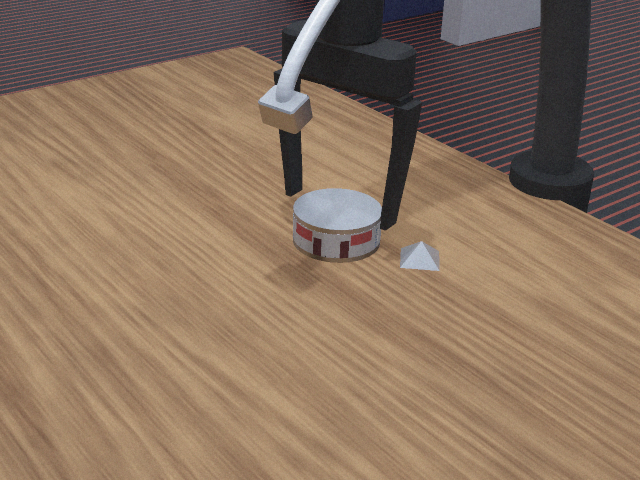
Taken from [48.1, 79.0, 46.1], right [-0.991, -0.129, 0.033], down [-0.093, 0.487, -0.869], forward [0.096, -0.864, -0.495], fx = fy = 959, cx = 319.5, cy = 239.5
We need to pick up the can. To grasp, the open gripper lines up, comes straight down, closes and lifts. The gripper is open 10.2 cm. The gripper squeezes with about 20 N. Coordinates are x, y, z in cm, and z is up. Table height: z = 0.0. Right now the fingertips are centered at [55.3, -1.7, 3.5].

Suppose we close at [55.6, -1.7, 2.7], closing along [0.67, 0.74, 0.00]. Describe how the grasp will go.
It's held firmly, and lifts cleanly.
